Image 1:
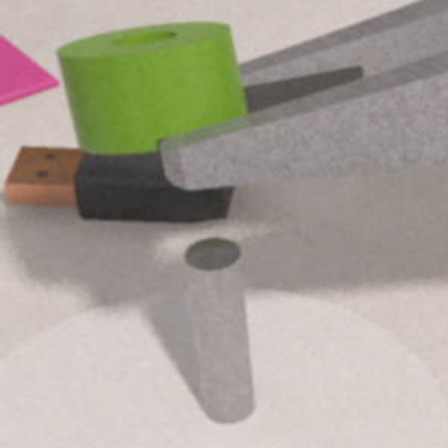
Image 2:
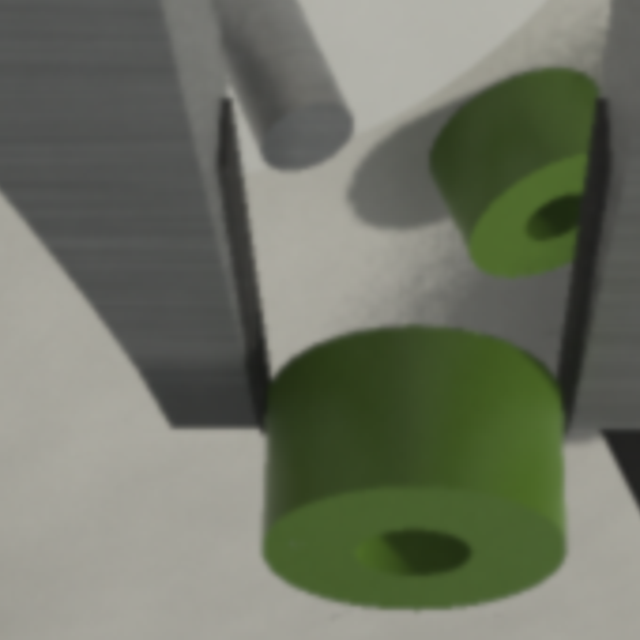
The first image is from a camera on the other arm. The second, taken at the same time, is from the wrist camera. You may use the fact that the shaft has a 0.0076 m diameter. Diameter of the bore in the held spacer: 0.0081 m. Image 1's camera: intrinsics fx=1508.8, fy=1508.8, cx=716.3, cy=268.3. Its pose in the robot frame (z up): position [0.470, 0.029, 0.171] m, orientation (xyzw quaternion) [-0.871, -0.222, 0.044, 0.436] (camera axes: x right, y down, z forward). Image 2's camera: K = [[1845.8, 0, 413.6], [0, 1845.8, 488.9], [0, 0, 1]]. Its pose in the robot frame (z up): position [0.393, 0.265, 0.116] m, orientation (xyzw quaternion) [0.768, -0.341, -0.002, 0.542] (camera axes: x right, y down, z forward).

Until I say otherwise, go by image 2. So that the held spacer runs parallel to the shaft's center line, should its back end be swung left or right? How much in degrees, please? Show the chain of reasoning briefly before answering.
Leading end at (414, 397)
10 mm back along its center line: (414, 522)
If it were straight, that would be at (466, 512)
The difference has a component of 51.0 px left
At about 14.15 px/mm, that's 51.0 / 14.15 = 3.6 mm
Its back end leans asin(3.6 / 10) = 21° that way, so its leading end points right
Answer: 21° right
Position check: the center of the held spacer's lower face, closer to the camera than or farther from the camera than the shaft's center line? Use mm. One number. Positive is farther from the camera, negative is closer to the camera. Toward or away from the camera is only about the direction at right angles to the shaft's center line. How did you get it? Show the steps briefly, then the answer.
Image 2: leading end at (414, 397), shaft at (307, 138)
Image 1: leading end at (164, 132), shaft at (212, 253)
Let g be the gap along the axis, d the offset away from image 2's camera, and s the offset to the right in image 2
s ≈ -0.7 mm
In image 2 it looks 20.1 mm out along the axis: 0.81 g + 0.58 d = 20.1
In image 1 it looks -4.2 mm across the axis (right is positive): -0.91 d + 0.4 s = -4.2
Solving: g = 21.7 mm, d = 4.3 mm
Answer: 4.3
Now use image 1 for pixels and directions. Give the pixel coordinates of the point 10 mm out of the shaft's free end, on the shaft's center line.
(206, 196)
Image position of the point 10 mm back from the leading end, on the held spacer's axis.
(148, 57)
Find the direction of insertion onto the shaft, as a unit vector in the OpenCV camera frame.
[-0.12, 0.78, 0.62]
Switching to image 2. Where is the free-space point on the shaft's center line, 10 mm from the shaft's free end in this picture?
(354, 240)
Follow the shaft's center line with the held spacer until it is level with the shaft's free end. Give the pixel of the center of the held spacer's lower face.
(312, 171)
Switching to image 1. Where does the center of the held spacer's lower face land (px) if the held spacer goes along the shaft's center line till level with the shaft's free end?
(181, 261)
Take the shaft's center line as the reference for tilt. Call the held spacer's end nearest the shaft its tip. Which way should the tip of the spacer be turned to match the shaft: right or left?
Left
